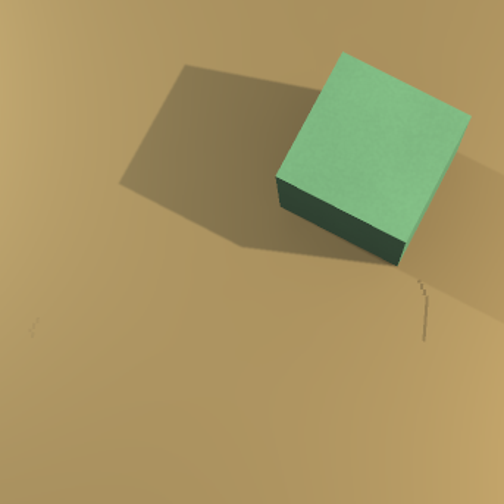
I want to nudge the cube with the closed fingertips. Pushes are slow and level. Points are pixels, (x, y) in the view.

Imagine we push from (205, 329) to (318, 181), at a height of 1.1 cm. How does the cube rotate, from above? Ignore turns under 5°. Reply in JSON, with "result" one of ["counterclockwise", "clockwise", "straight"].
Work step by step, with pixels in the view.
In the view, it goes mostly up.
The center of mass is at (371, 163). Projected to the push's height, it's at (370, 167).
The push's line passes left of the center of mass.
Pushing up, left of the center of mass, turns it clockwise.
Answer: {"result": "clockwise"}
